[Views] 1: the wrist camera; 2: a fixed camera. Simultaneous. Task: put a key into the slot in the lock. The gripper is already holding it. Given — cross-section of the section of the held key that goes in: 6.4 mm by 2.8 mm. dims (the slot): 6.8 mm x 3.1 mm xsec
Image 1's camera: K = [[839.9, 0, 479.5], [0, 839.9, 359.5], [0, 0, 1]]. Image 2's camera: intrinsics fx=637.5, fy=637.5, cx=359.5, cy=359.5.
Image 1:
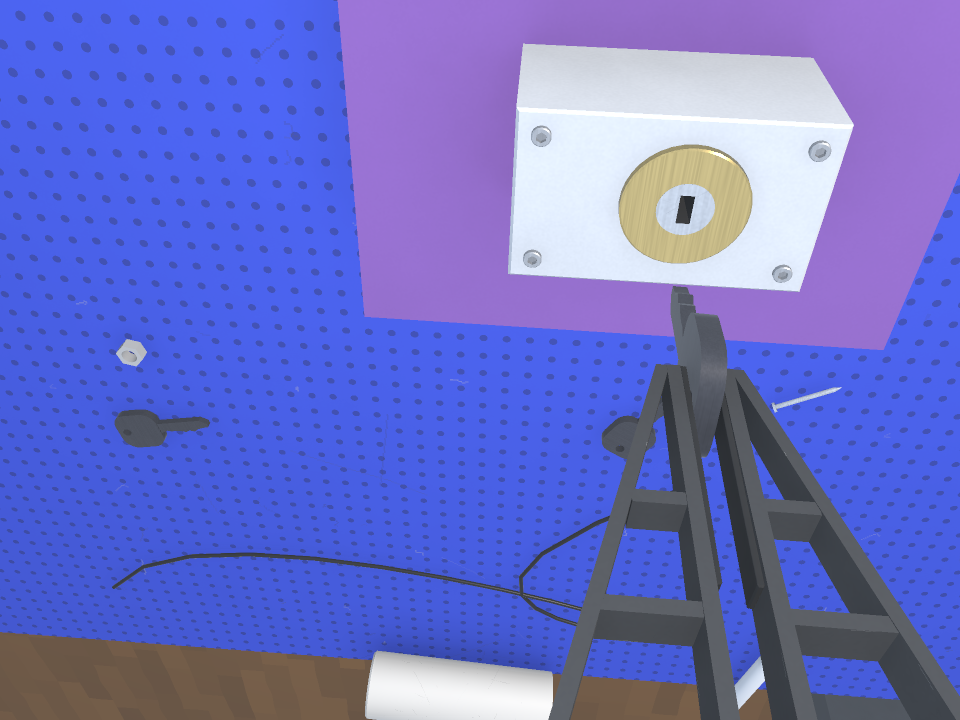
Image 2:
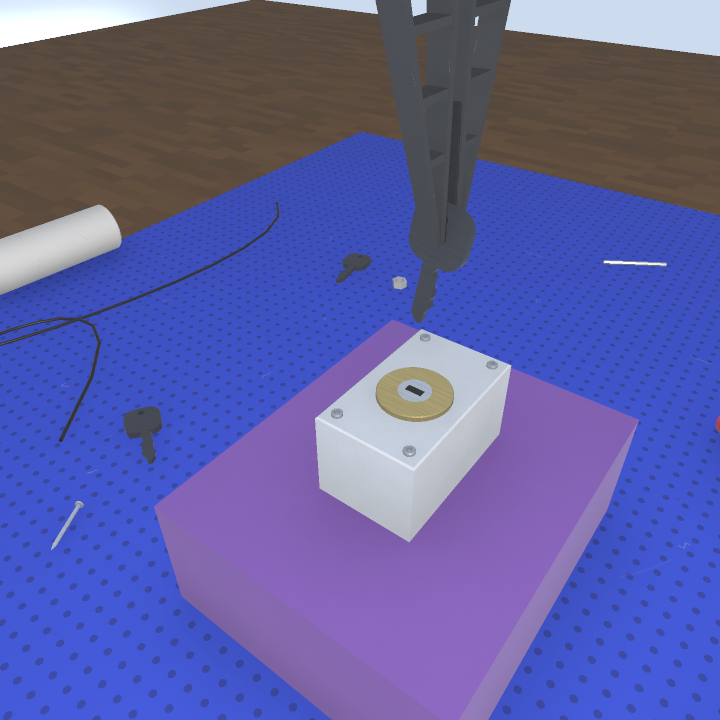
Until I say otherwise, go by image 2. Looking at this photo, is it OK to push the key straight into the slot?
No. Tilt the key's tail end 9° left and 3° farther from the camera, pivoting on its tip. Shift the key 0.43 cm closer to the camera. Then guide it straight in.
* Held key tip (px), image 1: (679, 291)
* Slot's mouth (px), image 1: (685, 209)
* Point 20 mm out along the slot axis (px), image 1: (696, 261)
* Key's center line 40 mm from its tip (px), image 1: (702, 408)
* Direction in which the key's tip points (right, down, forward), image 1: [0.11, -0.52, 0.85]
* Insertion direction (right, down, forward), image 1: [0.08, -0.64, 0.76]
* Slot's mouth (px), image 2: (414, 390)
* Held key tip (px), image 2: (419, 320)
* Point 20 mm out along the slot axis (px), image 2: (417, 345)
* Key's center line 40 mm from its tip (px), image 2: (446, 214)
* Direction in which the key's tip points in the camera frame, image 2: [-0.14, 0.75, 0.65]
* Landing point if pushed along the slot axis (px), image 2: (415, 382)
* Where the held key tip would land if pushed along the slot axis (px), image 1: (666, 217)
